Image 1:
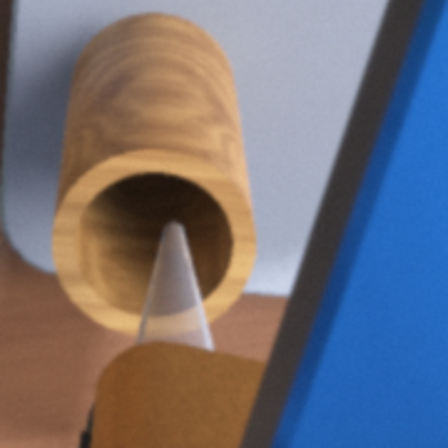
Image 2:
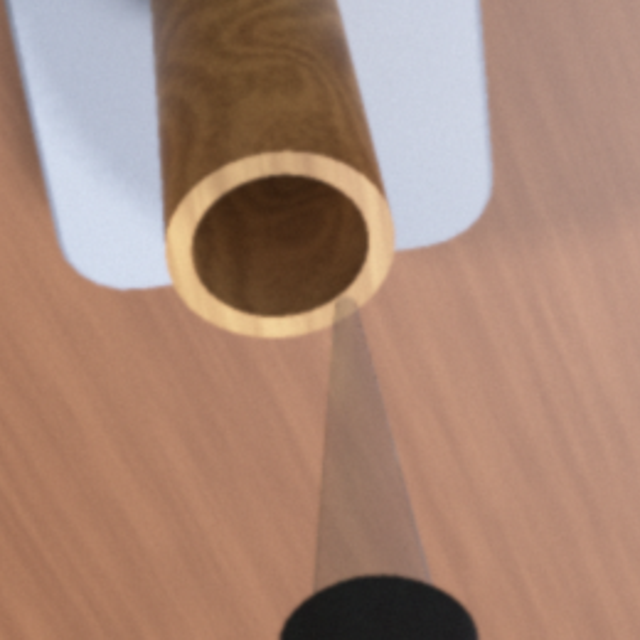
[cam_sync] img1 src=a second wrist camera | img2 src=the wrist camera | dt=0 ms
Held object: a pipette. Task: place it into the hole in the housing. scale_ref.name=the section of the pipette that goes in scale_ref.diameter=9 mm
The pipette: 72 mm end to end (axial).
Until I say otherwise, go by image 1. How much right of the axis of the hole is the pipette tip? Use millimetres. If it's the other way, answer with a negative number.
2

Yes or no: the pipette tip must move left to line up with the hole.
yes
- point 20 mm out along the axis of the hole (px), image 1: (154, 337)
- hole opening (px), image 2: (280, 247)
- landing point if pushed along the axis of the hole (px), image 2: (335, 251)
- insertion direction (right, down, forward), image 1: [-0.01, -0.43, 0.90]
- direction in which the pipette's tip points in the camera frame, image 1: [0.00, -0.49, 0.87]
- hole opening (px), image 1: (154, 245)
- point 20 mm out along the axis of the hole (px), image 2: (306, 413)

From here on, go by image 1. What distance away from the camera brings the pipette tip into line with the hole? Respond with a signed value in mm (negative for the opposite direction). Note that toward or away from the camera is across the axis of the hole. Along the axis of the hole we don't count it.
4

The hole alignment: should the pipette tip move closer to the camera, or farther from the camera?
farther
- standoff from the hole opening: 7 mm
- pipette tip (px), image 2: (345, 304)

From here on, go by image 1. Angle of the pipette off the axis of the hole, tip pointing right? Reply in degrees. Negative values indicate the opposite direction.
1
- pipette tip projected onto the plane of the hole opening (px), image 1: (172, 203)
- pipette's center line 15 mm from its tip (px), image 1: (173, 311)

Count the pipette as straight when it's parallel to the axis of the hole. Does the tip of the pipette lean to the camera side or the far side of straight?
It leans to the camera side, by 4°.
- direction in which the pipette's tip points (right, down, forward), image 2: [0.00, -0.46, 0.89]
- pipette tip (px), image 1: (173, 231)

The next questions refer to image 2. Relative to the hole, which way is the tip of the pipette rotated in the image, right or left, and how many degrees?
Right, 4 degrees
